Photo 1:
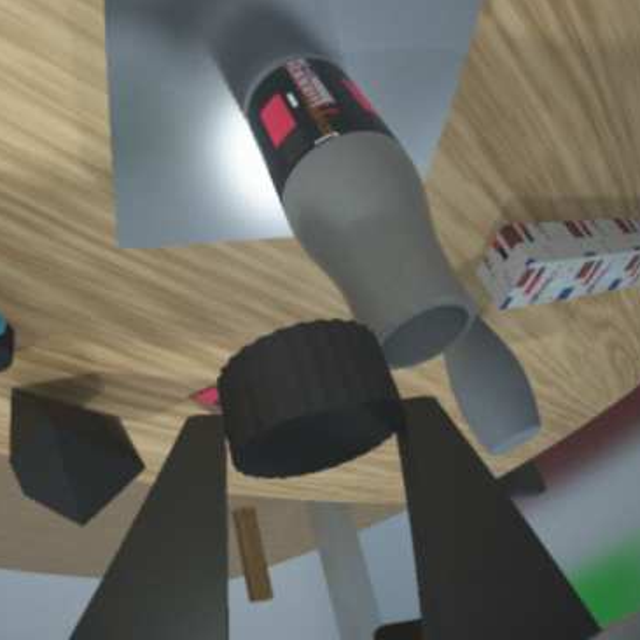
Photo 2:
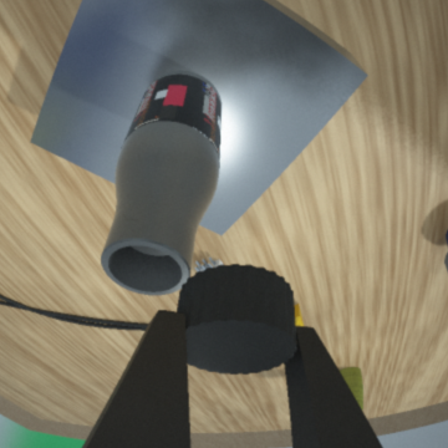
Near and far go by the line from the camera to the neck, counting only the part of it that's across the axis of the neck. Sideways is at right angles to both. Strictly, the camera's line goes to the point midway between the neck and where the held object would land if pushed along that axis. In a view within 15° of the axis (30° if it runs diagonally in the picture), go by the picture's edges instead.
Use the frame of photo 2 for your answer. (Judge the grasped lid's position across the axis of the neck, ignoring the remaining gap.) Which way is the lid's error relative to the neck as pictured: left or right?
Right
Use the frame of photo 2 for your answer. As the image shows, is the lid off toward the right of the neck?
Yes
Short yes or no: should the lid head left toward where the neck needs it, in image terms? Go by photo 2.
Yes
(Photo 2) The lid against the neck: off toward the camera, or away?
away
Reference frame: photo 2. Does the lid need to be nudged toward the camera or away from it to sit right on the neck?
Toward it
